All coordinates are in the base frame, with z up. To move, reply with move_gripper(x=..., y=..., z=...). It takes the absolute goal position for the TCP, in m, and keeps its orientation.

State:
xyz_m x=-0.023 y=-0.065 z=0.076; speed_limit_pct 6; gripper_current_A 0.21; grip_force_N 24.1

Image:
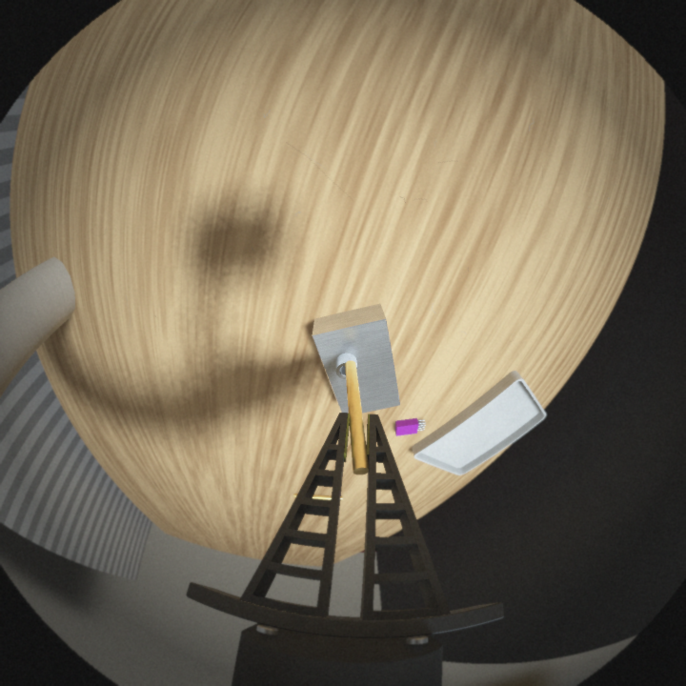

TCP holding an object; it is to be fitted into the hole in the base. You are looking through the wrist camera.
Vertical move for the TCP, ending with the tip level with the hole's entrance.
move_gripper(x=-0.023, y=-0.065, z=0.074)
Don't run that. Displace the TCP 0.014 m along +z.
move_gripper(x=-0.023, y=-0.065, z=0.090)
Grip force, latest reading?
24.1 N
